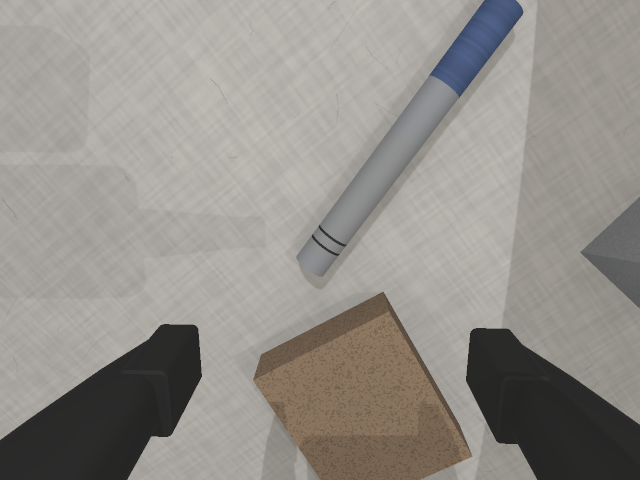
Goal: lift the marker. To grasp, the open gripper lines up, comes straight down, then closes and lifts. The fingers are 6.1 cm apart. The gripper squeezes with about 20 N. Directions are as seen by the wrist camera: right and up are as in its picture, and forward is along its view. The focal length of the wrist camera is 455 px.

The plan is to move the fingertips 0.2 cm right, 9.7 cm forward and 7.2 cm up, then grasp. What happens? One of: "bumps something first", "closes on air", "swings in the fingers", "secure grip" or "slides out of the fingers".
bumps something first

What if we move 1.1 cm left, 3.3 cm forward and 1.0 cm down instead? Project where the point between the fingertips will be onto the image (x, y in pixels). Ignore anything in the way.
[292, 359]

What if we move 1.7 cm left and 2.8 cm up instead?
[256, 231]

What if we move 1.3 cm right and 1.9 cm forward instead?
[380, 336]

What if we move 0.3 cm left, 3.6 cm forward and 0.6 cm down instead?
[320, 344]

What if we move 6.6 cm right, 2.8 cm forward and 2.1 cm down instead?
[557, 403]

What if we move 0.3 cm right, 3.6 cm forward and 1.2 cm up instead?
[340, 287]

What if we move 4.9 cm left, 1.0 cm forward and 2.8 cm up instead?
[137, 230]

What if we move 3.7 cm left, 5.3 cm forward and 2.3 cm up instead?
[221, 249]
